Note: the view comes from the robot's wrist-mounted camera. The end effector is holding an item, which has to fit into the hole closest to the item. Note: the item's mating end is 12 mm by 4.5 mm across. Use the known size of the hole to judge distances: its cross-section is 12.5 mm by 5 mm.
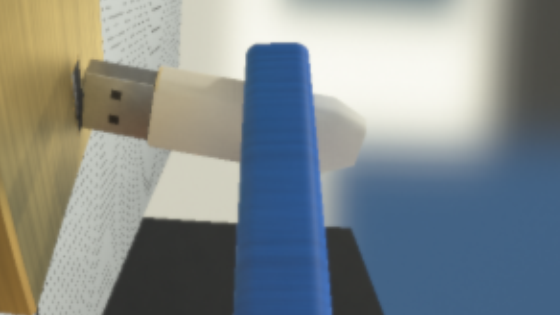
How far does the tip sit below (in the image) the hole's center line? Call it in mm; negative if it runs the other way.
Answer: -0.5
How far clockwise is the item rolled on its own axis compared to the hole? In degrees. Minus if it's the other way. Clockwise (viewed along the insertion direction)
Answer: 0
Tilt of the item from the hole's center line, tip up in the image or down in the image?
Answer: up
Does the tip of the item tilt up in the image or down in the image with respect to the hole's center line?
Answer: up
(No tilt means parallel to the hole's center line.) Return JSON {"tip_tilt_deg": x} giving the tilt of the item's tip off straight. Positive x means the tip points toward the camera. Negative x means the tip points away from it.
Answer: {"tip_tilt_deg": 5}
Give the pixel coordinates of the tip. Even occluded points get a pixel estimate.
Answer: (85, 93)
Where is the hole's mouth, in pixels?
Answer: (78, 96)
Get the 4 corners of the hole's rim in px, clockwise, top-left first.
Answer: (78, 57), (84, 116), (78, 133), (71, 74)
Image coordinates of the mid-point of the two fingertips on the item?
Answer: (278, 104)
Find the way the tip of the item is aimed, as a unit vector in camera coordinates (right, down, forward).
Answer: [-0.98, -0.18, -0.11]
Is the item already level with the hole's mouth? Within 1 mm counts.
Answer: yes
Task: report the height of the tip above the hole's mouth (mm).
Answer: 1.0 mm
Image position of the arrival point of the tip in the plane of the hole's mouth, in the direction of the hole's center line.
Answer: (79, 93)
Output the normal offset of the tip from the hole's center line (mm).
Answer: 1.0 mm
